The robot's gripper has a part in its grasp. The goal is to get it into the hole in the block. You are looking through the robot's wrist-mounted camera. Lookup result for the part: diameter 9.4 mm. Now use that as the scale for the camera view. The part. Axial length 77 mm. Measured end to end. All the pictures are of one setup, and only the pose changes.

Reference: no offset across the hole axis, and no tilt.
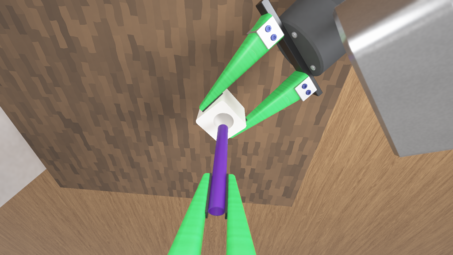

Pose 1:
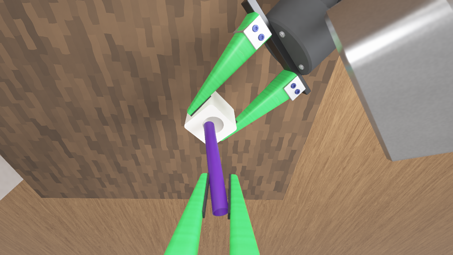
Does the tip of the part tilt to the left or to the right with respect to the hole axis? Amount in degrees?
left, 6.6°
